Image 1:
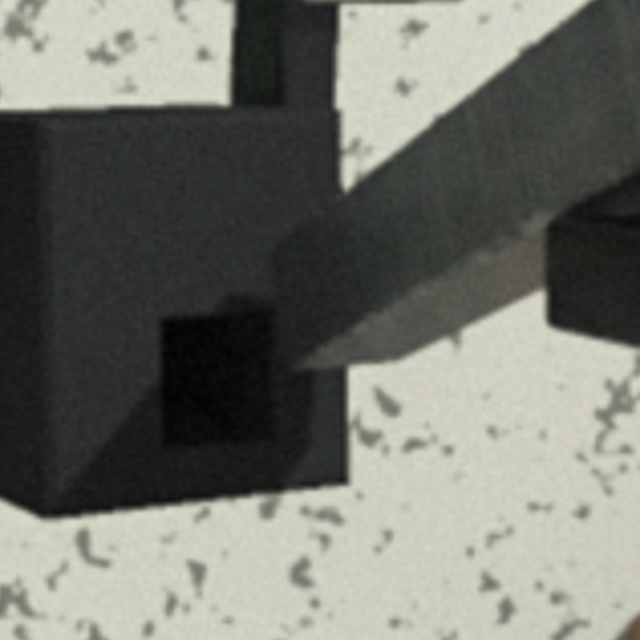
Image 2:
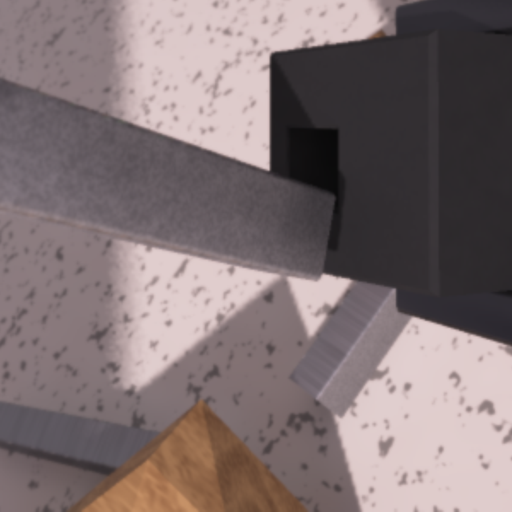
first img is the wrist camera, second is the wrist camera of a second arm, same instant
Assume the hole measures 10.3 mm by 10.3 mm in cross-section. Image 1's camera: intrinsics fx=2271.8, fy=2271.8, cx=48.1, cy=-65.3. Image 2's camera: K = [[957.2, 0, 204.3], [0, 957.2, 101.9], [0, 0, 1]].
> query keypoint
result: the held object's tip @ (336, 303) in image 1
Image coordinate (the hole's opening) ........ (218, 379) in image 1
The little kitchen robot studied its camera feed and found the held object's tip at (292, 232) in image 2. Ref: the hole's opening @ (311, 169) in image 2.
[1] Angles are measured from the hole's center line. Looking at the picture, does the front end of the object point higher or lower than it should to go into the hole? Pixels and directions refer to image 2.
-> lower
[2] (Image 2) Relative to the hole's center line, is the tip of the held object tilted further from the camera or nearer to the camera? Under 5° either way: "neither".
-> Further
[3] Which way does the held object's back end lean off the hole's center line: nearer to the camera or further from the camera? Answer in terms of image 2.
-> Nearer
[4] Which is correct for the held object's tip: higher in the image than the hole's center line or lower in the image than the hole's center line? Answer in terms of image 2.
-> Lower
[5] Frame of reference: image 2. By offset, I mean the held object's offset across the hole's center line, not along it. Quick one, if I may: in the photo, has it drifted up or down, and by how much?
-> Down, 7.3 mm
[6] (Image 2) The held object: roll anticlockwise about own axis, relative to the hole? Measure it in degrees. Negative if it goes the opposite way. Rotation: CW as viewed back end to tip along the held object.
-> 0
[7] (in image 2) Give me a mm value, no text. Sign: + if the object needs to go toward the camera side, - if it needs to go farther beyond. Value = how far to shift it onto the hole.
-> -5.9
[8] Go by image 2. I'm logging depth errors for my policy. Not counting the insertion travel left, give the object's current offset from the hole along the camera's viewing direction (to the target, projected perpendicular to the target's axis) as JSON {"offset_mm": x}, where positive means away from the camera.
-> {"offset_mm": -5.9}
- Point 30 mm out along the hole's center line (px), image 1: (427, 436)
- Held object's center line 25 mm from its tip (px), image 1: (438, 239)
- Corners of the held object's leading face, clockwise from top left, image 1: (267, 246), (386, 238), (404, 361), (284, 371)
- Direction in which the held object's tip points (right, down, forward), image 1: [-0.17, 0.33, 0.93]
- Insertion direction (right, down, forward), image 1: [-0.41, 0.05, 0.91]
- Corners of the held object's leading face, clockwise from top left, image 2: (267, 185), (336, 192), (320, 282), (251, 269)
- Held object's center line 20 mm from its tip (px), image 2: (172, 198)
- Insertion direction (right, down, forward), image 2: [0.87, 0.02, 0.50]
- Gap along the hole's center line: 7.2 mm
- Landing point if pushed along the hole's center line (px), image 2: (343, 229)
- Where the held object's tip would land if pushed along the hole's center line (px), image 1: (290, 295)
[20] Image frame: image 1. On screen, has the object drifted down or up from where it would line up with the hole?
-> Up
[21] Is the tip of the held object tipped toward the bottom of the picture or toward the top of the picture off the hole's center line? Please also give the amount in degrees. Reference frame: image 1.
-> 13° down
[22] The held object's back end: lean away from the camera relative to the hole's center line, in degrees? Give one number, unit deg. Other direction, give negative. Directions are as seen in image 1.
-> -18
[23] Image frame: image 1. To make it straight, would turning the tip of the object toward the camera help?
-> Yes
